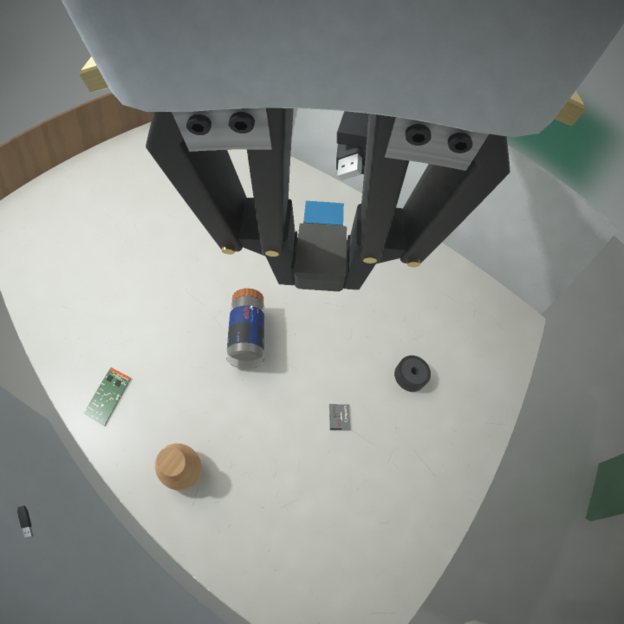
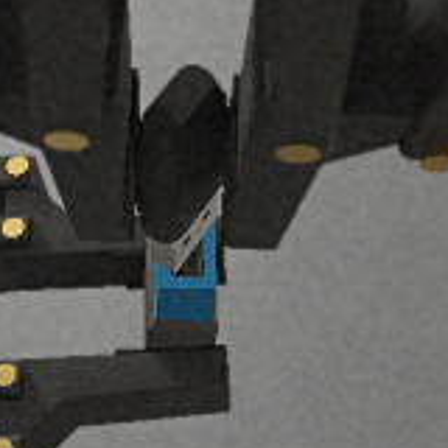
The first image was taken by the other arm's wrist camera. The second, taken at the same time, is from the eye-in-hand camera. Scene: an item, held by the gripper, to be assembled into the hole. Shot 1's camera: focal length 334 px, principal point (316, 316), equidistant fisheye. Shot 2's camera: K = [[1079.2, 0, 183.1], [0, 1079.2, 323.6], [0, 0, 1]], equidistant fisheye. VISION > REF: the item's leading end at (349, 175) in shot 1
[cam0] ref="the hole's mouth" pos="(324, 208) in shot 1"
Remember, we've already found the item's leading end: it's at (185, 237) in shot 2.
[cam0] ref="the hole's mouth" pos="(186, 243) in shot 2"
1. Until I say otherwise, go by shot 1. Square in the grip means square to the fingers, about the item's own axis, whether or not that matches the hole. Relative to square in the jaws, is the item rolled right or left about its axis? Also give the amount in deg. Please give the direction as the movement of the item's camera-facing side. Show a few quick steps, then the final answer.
Across its leading end, its midline runs from (339, 178) to (359, 172)
Square in the fingers, that would run from (337, 174) to (360, 176)
So it's rolled about 32° left
Answer: 32° left
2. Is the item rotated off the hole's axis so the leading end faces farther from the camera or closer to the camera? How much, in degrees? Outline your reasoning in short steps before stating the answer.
Leading end at (349, 175)
20 mm back along its center line: (351, 148)
If it were straight, that would be at (349, 150)
The difference has a component of 2.3 px closer to the camera
At about 1.36 px/mm, that's 2.3 / 1.36 = 1.7 mm
Its tail end leans asin(1.7 / 20) = 5° that way, so its leading end points farther from the camera
Answer: 5° farther
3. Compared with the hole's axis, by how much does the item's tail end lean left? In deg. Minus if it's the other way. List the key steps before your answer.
Leading end at (349, 175)
20 mm back along its center line: (351, 148)
If it were straight, that would be at (349, 150)
The difference has a component of 1.5 px right
At about 1.84 px/mm, that's 1.5 / 1.84 = 0.8 mm
Its tail end leans asin(0.8 / 20) = 2° that way, so its leading end points left
Answer: -2
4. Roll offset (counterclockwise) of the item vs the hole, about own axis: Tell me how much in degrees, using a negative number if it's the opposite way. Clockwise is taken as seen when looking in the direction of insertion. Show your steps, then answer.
Across its leading end, its midline runs from (339, 178) to (359, 172)
Matched to the hole, that would run from (337, 174) to (360, 176)
So it's rolled about 35° clockwise
Answer: -35
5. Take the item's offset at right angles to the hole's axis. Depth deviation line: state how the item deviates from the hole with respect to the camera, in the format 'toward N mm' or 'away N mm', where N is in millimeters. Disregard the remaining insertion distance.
toward 1.3 mm
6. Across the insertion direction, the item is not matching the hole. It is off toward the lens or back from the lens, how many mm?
Toward the lens, 1.3 mm.
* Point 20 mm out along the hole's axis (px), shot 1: (326, 179)
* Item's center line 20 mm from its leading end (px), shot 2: (182, 171)
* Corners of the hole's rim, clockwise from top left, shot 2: (172, 213), (199, 214), (201, 274), (173, 274)
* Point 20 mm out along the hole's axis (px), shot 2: (194, 183)
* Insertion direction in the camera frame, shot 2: [-0.06, 0.42, 0.91]
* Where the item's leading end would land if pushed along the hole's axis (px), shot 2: (177, 301)
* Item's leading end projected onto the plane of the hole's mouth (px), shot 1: (348, 208)
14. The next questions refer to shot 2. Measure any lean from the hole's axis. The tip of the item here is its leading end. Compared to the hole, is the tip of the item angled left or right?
Right.
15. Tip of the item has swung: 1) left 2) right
2
